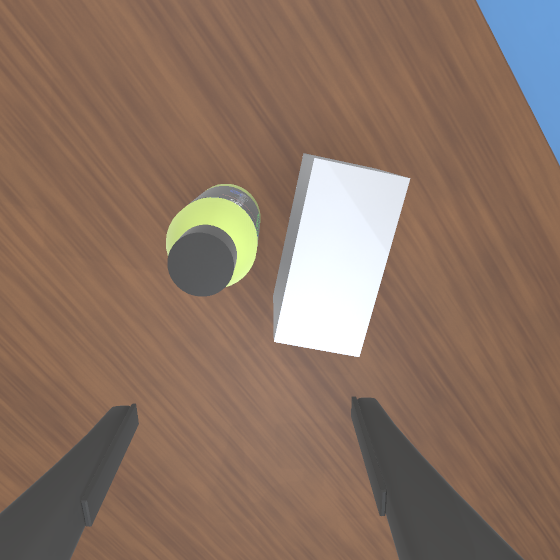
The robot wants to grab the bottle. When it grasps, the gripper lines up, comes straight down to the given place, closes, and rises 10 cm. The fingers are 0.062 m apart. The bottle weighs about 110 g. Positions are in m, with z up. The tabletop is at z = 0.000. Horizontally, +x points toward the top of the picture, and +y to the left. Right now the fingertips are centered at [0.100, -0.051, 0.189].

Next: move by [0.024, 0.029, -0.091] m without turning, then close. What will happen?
It's held firmly, and lifts cleanly.

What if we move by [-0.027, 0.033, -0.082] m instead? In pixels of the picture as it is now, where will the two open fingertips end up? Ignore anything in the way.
[121, 364] and [250, 360]

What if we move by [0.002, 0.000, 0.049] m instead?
[61, 559] and [396, 546]
